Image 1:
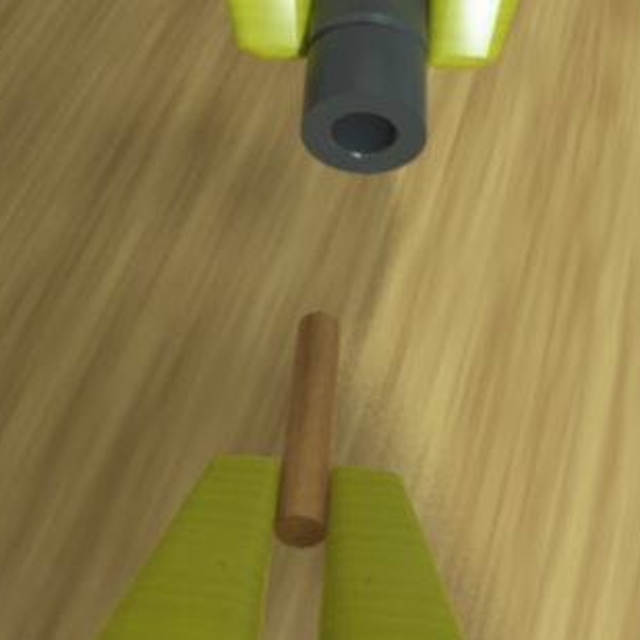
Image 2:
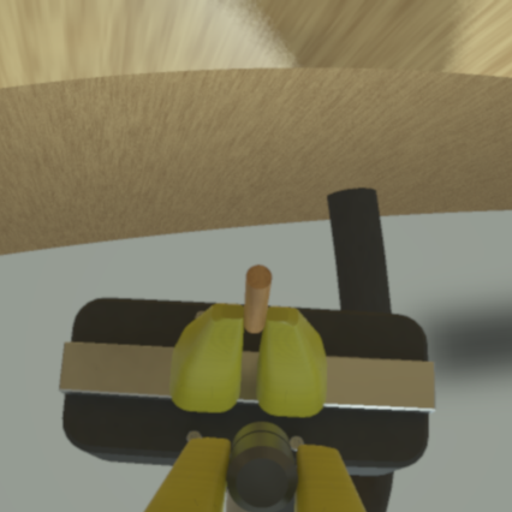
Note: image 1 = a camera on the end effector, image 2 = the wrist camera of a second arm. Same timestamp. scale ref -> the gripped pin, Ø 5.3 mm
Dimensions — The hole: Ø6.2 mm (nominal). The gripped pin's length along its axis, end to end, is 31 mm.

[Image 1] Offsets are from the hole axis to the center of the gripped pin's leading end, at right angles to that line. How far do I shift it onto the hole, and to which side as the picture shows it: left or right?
3.3 mm to the right

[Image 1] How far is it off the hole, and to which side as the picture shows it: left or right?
3.3 mm to the left

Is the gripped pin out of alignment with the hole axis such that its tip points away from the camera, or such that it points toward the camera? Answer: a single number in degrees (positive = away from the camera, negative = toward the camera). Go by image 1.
19

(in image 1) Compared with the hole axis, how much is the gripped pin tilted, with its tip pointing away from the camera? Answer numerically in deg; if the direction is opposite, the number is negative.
19

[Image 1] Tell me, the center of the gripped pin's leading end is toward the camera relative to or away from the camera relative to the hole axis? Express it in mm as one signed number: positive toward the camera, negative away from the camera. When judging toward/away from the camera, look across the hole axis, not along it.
-34.4
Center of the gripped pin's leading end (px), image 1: [319, 328]
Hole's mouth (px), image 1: [363, 135]
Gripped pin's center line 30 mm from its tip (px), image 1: [300, 527]
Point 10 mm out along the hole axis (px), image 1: [359, 222]
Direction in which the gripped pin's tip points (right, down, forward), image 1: [0.10, -0.66, 0.75]
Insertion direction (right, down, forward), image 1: [0.09, -0.86, 0.50]
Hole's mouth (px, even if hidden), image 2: [261, 451]
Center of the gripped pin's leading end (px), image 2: [258, 276]
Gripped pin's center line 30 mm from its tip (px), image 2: [254, 322]
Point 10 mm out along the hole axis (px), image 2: [261, 440]
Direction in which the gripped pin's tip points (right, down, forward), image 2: [0.05, -0.24, -0.97]
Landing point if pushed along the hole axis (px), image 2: [259, 276]
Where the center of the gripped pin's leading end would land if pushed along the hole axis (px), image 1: [320, 318]
